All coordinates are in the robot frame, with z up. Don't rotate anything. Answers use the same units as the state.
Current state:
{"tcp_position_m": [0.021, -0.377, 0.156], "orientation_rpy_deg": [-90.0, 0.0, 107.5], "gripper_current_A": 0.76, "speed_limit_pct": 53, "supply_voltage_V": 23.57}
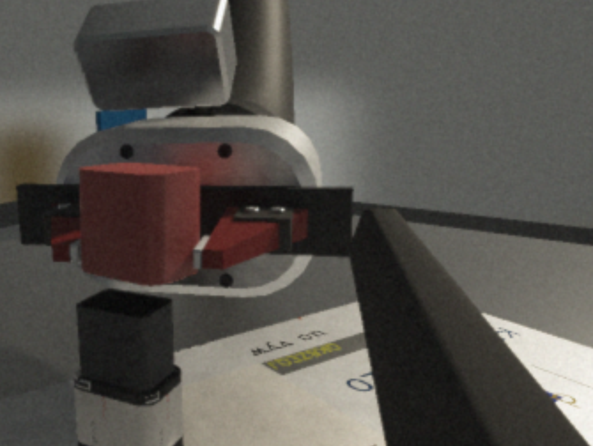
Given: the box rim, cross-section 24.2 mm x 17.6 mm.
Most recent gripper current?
0.76 A

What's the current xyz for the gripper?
[0.021, -0.377, 0.156]

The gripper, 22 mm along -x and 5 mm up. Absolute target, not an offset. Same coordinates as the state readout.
[-0.001, -0.377, 0.161]
